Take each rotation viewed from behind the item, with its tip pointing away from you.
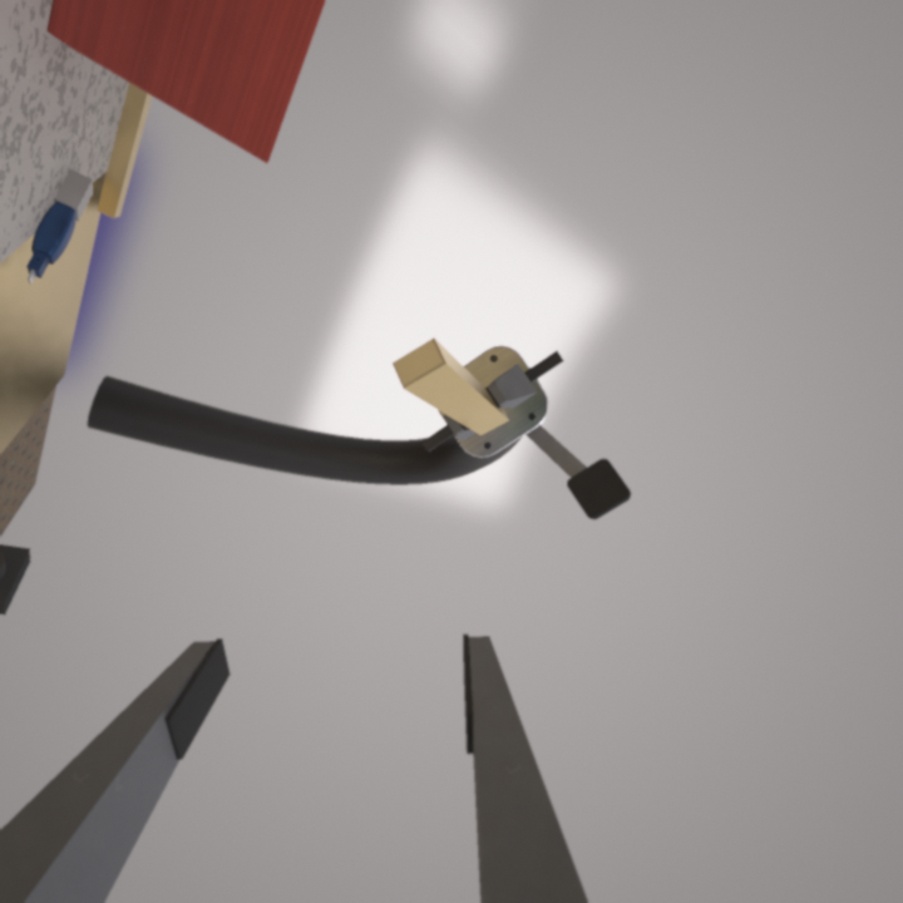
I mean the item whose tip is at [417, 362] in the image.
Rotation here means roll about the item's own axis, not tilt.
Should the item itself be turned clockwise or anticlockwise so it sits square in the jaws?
Clockwise
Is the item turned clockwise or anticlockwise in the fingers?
Anticlockwise
